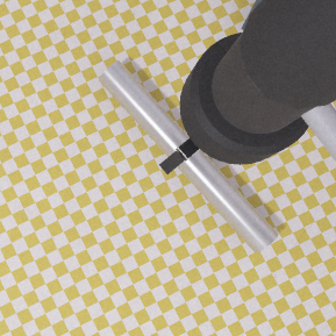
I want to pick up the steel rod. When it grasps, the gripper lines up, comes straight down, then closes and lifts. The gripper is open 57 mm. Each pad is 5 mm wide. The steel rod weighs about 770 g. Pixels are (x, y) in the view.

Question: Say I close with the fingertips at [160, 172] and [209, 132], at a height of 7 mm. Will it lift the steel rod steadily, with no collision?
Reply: Yes
